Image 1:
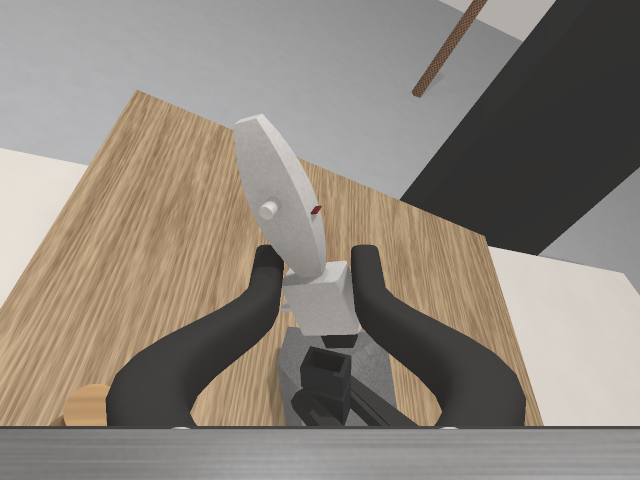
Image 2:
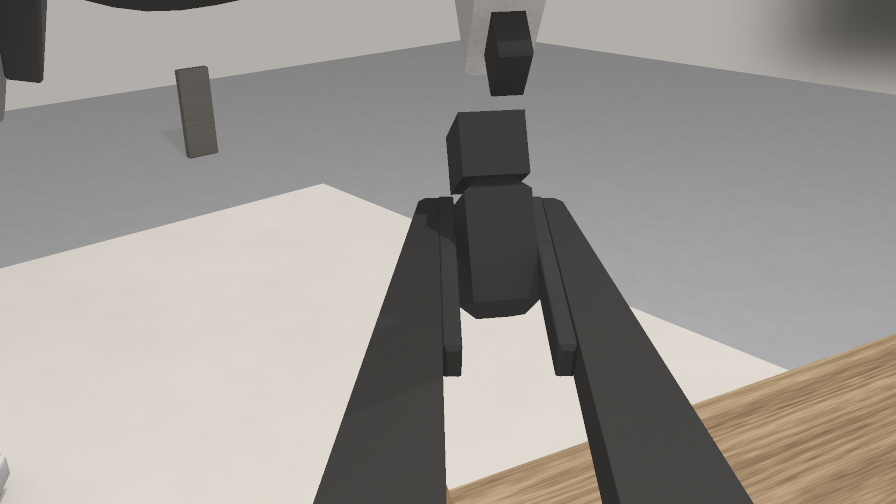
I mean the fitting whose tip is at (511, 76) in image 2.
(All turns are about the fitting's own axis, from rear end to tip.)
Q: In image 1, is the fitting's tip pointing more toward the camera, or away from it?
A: away
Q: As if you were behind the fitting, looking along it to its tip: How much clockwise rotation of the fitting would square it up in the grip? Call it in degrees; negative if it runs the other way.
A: -21
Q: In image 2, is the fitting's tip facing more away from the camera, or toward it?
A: toward
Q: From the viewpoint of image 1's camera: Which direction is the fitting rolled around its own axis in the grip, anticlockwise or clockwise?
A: clockwise
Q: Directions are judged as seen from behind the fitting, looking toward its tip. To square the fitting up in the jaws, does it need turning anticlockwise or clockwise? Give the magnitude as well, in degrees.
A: anticlockwise, 21°
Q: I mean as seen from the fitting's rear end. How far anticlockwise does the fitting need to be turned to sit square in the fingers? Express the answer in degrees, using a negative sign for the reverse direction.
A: 21
